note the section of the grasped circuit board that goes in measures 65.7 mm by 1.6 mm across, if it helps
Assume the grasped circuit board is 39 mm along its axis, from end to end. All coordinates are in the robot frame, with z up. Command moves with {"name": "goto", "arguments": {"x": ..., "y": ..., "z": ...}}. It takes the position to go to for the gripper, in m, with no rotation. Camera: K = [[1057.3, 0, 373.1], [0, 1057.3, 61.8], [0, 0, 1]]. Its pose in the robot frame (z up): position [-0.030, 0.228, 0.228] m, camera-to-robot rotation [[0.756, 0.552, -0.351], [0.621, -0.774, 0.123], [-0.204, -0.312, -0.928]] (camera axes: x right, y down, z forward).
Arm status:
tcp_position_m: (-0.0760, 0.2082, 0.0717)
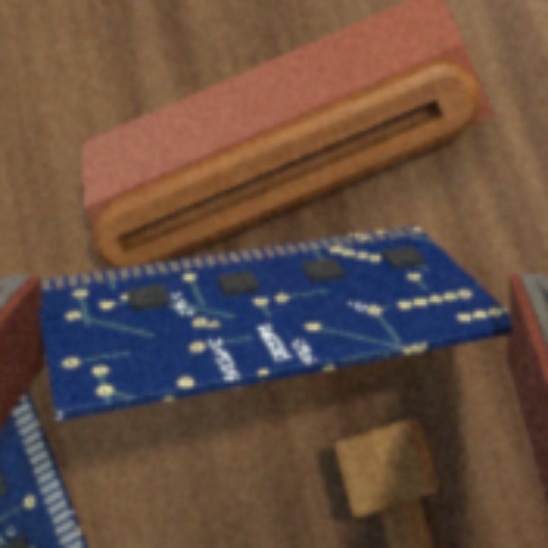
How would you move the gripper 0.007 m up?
{"name": "goto", "arguments": {"x": -0.0760, "y": 0.2082, "z": 0.0787}}
